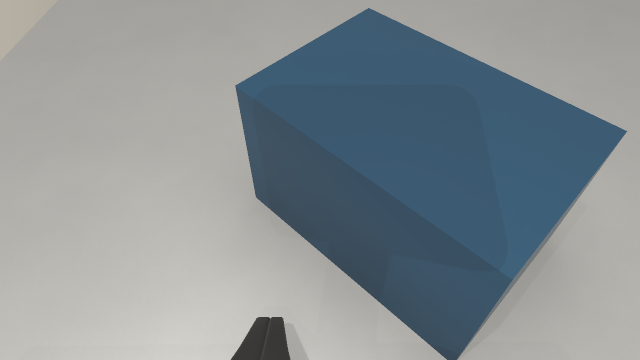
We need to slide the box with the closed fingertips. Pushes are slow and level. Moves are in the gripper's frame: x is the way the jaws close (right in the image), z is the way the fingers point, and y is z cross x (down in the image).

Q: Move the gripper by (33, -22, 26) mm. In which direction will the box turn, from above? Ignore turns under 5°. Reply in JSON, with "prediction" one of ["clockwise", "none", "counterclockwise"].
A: {"prediction": "none"}
